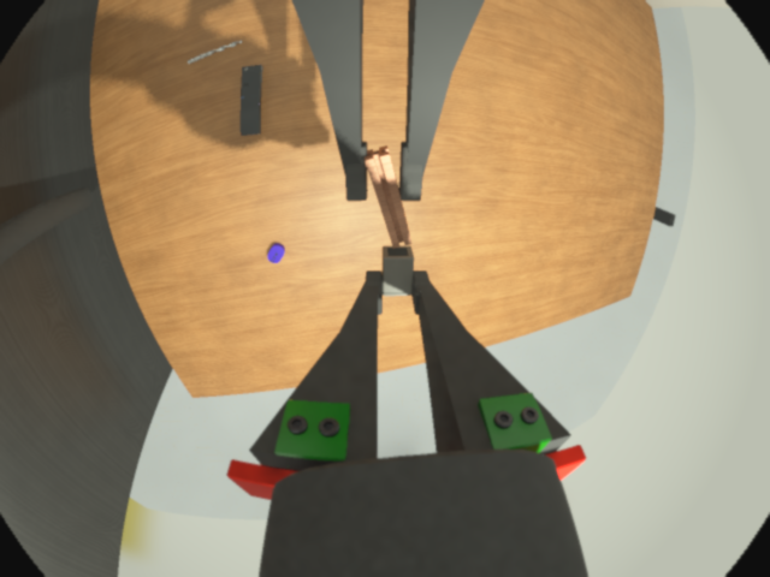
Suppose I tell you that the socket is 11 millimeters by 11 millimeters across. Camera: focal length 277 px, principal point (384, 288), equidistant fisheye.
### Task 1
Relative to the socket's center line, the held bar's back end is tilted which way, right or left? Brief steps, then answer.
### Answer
Leading end at (401, 239)
50 mm back along its center line: (377, 156)
If it were straight, that would be at (404, 143)
The difference has a component of 25.6 px left
At about 2.27 px/mm, that's 25.6 / 2.27 = 11.3 mm
Its back end leans asin(11.3 / 50) = 13° that way, so its leading end points right
Final answer: Left
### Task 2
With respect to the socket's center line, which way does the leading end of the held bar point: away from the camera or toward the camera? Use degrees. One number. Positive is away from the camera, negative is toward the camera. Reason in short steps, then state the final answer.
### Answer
If it were straight, the held bar would be seen about 68° from end-on
It's seen about 47° from end-on
Its back end leans 68 - 47 = 21° toward the camera, so its leading end points away from the camera
Final answer: 21
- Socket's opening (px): (397, 251)
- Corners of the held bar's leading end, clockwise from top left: (391, 235), (409, 231), (412, 244), (393, 248)
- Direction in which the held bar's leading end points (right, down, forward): [0.24, 0.58, 0.78]
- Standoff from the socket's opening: 6.9 mm
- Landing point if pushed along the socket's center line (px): (400, 251)
